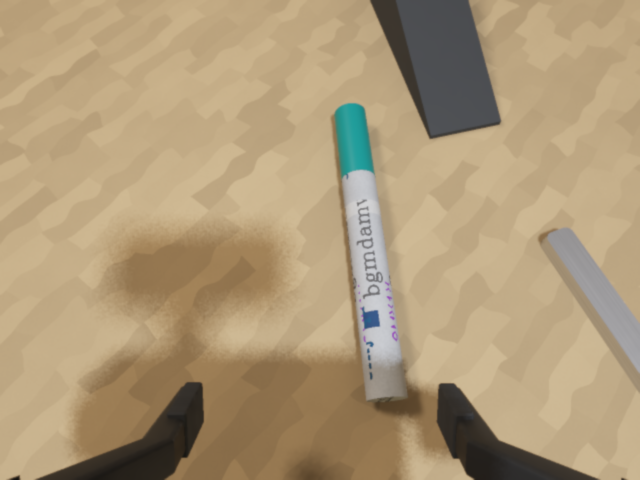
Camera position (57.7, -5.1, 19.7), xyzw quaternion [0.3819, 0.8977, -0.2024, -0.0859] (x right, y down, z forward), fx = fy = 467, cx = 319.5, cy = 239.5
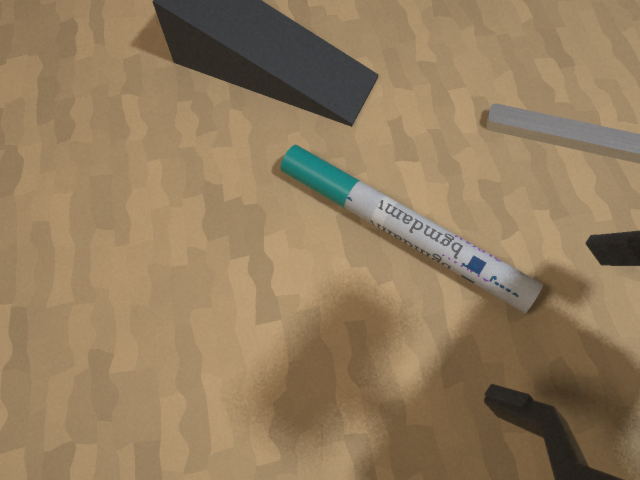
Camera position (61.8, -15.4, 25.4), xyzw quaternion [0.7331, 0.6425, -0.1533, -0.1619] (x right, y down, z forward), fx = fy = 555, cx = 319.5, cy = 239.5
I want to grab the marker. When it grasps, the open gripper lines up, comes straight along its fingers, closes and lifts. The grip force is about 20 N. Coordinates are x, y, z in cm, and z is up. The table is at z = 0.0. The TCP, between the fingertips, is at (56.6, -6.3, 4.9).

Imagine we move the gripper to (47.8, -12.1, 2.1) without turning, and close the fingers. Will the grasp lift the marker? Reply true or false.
false
